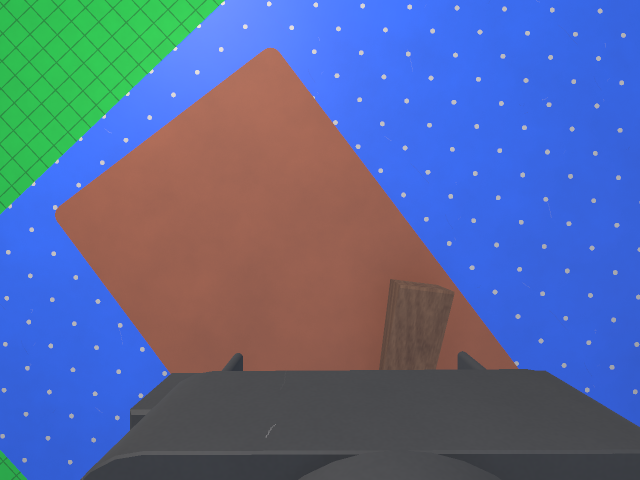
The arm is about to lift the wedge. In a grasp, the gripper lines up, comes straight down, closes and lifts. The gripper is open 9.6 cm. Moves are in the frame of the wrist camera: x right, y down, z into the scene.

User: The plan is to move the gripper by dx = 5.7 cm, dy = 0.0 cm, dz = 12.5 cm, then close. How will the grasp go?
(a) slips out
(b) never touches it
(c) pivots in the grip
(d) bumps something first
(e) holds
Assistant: e

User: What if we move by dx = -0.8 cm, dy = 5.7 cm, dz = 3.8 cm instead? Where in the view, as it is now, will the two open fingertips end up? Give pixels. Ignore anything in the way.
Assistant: [243, 445] and [415, 444]

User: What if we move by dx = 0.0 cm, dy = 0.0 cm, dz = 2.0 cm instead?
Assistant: [252, 352] and [441, 351]

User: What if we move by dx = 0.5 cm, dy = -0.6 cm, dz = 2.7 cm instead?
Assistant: [264, 336] and [446, 335]

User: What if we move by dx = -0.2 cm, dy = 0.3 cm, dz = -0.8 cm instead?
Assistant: [234, 380] and [458, 378]
